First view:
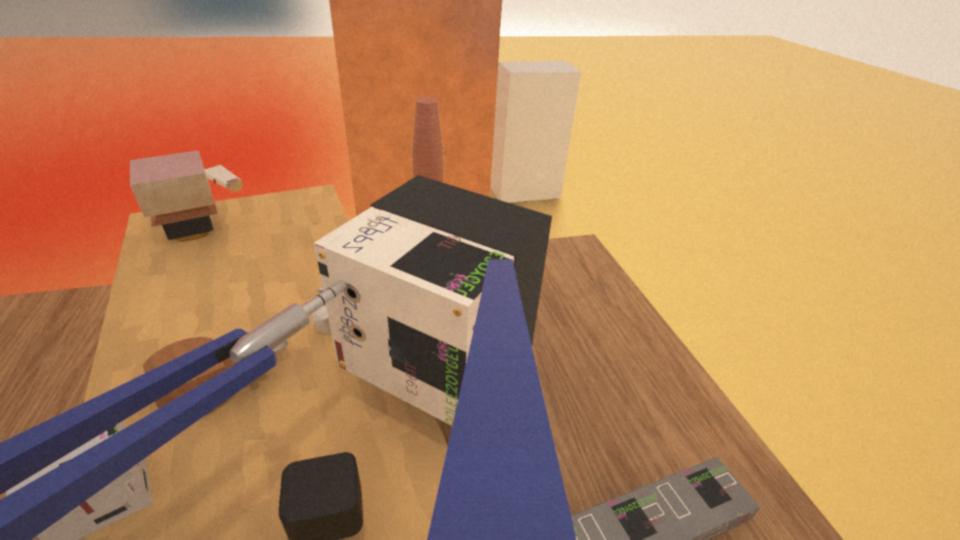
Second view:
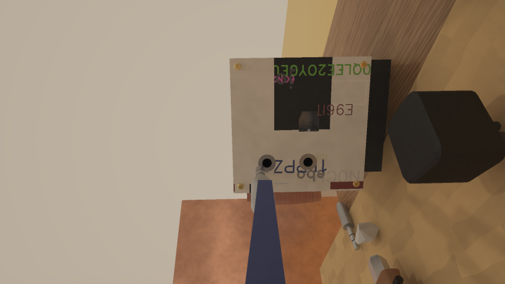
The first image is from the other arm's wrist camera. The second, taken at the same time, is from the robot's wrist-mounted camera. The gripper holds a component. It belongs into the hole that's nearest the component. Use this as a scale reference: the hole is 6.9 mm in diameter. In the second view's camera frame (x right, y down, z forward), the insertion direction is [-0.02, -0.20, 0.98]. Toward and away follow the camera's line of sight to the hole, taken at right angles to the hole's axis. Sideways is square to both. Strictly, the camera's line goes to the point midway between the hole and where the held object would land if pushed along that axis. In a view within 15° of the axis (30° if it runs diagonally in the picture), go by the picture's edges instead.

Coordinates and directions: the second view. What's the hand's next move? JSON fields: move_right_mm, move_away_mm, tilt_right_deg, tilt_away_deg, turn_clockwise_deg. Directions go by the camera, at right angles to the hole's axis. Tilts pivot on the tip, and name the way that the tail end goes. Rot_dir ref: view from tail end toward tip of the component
{"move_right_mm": 5.9, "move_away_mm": -3.1, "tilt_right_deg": 1, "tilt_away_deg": -2, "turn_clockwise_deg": 0}
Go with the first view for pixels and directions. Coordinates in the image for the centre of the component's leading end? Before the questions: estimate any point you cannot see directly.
[343, 284]
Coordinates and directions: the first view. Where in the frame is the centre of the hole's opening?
[351, 293]
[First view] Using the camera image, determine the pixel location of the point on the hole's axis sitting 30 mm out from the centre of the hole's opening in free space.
[311, 325]
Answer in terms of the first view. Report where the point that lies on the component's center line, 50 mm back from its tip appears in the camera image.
[266, 337]
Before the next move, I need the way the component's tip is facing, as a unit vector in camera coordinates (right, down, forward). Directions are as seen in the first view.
[0.52, -0.48, 0.71]
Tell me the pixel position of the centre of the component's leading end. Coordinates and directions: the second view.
[259, 169]
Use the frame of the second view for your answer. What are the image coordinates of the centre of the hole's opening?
[267, 163]
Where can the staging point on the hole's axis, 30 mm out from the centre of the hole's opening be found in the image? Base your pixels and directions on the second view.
[270, 176]
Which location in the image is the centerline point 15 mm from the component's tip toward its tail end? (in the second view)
[260, 176]
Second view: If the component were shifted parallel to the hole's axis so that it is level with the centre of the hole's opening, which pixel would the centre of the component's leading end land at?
[259, 168]
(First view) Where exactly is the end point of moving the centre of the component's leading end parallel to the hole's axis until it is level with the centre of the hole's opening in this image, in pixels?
[344, 283]
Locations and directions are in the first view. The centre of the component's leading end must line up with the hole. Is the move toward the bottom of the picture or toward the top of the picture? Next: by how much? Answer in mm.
down, 6.6 mm
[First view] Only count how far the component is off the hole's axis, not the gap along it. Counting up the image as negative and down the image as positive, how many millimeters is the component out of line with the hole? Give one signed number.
-6.6 mm
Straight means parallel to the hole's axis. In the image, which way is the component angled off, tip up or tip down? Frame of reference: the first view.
Tip down
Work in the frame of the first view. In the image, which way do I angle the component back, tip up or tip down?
Tip up
